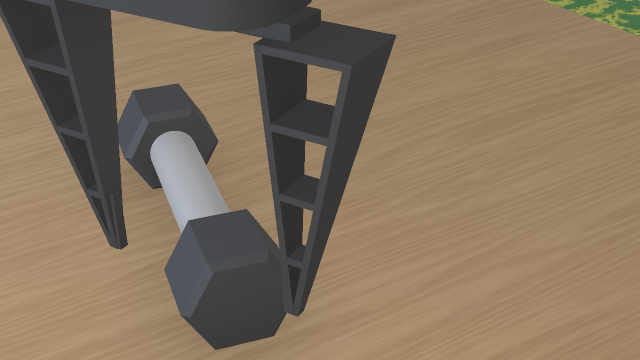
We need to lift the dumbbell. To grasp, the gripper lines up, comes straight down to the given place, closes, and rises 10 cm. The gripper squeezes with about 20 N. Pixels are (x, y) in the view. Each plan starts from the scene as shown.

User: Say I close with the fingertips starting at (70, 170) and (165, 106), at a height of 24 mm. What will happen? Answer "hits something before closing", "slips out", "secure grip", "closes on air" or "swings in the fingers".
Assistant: slips out

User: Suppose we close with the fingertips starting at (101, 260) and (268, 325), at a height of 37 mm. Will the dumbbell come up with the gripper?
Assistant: No.
